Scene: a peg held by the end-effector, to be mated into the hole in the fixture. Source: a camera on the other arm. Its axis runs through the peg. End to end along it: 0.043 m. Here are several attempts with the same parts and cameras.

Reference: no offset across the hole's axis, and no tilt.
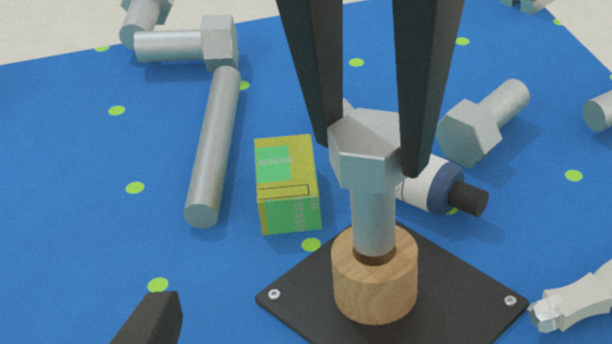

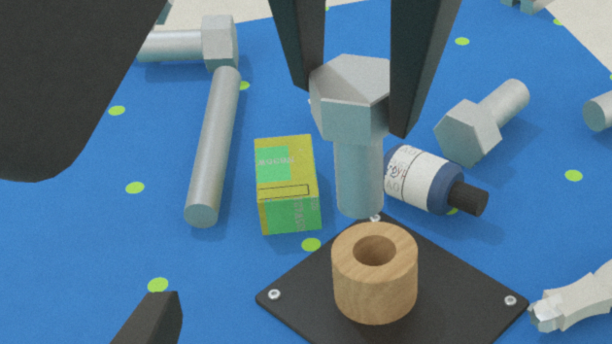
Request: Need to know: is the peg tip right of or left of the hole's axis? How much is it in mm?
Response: left, 3.7 mm
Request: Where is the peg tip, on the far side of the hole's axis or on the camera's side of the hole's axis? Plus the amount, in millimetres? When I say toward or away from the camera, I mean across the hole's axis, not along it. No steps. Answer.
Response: camera's side, 6.1 mm
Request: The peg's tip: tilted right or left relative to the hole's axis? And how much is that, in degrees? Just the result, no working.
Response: 0 degrees
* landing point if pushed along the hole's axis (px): [363, 264]

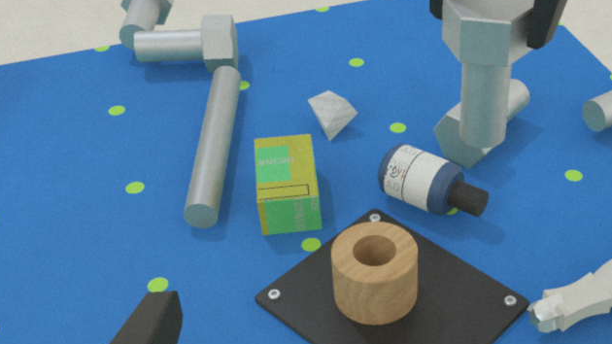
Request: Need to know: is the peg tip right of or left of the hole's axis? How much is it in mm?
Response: right, 31.9 mm
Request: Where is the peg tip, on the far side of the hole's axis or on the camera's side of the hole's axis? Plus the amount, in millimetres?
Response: far side, 10.3 mm
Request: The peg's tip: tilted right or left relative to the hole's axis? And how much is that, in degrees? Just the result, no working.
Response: right, 1 degree
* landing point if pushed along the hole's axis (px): [473, 231]

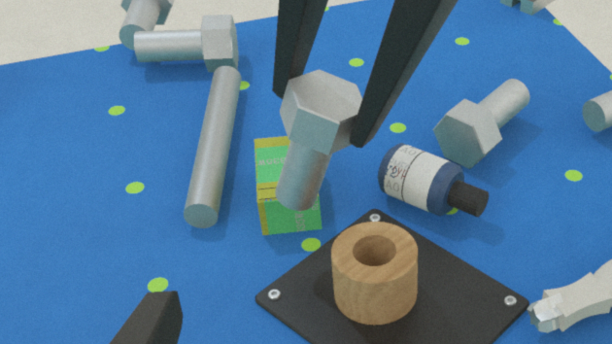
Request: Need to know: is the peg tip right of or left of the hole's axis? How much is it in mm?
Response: left, 24.1 mm
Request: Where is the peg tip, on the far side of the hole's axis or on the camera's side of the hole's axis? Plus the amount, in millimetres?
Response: far side, 22.7 mm
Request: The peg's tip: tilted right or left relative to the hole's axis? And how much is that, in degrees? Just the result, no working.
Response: left, 18 degrees
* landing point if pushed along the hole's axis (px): [296, 208]

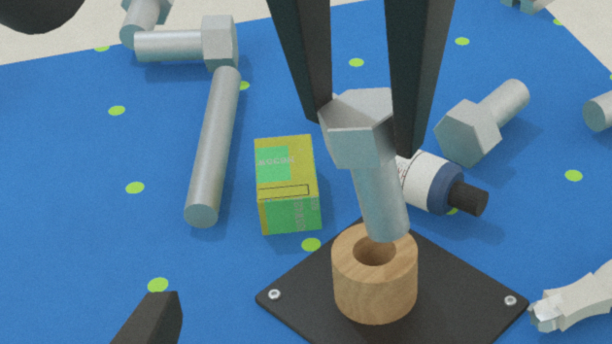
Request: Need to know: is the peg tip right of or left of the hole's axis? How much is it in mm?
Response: right, 4.5 mm
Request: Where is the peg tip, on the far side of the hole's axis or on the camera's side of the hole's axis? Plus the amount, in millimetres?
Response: camera's side, 2.5 mm
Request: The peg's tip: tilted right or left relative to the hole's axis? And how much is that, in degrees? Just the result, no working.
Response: right, 10 degrees
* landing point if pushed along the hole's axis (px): [388, 255]

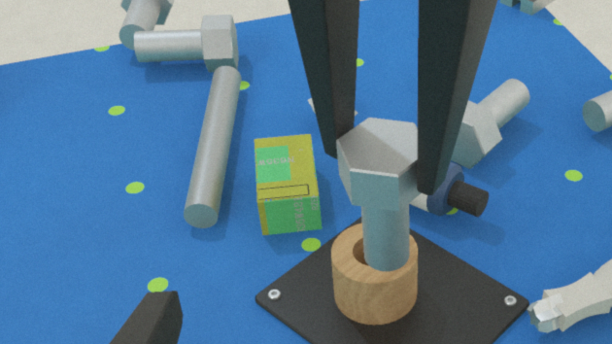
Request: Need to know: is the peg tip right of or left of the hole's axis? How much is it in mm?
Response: right, 3.8 mm
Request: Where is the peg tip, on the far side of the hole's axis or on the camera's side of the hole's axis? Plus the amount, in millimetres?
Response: camera's side, 12.6 mm
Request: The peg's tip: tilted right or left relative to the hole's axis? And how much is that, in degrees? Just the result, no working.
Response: right, 1 degree
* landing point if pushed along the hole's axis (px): [387, 279]

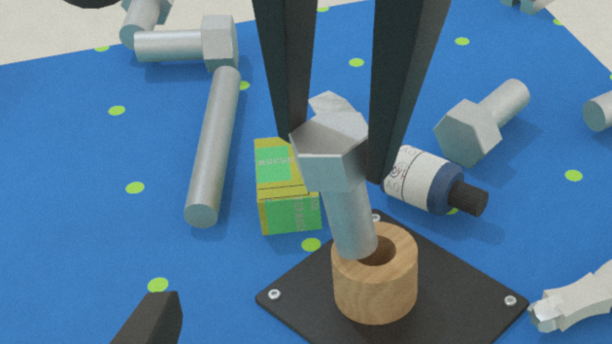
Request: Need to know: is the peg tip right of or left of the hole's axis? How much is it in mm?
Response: left, 5.5 mm
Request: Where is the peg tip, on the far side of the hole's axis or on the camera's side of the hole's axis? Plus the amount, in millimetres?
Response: camera's side, 0.1 mm
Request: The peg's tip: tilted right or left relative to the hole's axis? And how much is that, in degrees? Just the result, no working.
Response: right, 8 degrees
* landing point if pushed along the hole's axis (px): [357, 251]
